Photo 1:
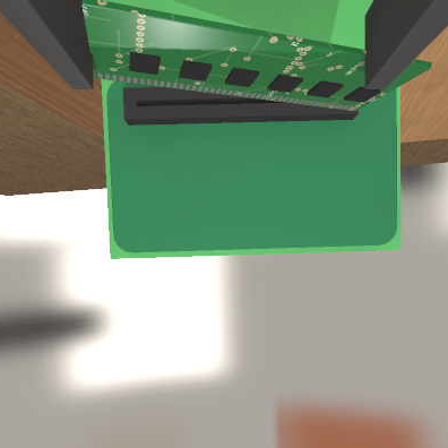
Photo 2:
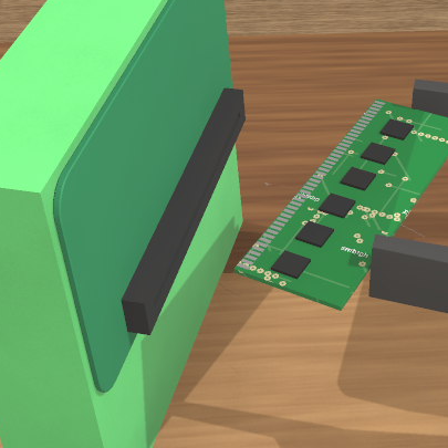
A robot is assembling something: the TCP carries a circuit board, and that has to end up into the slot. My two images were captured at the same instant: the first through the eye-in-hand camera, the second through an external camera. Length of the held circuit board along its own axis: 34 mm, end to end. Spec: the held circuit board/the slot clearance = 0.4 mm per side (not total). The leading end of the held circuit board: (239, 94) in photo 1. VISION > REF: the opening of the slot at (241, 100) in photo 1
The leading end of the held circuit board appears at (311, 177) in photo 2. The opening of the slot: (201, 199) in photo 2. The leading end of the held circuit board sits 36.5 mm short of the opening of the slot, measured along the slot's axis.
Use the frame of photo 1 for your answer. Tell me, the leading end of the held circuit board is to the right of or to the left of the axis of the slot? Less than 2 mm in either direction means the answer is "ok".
ok
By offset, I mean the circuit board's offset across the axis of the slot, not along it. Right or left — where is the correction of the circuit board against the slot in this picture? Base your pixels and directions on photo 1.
Right
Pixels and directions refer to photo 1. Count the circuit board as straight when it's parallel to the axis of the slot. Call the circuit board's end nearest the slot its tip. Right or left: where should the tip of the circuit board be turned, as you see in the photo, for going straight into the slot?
right
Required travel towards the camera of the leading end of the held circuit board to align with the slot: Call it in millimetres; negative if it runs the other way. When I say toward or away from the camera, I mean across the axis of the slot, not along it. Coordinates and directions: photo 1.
-13.5
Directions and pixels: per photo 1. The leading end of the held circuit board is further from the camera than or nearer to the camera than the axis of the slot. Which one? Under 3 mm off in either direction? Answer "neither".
Nearer
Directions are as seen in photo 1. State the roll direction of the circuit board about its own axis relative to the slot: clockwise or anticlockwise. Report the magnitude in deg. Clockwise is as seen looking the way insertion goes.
Clockwise, 1 degree
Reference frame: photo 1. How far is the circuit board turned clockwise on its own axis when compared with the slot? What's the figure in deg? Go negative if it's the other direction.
1
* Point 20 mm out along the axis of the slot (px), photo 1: (243, 78)
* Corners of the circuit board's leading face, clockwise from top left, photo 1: (102, 74), (350, 106), (350, 110), (103, 79)
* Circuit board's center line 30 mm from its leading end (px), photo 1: (277, 46)
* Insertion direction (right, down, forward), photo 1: [-0.02, -0.06, 1.00]
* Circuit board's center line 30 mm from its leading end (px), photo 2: (398, 204)
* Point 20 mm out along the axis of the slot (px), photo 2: (261, 207)
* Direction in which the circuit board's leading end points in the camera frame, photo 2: [-0.88, -0.24, 0.40]
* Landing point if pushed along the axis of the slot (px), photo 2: (199, 163)
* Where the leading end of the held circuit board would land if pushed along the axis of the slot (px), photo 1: (236, 131)
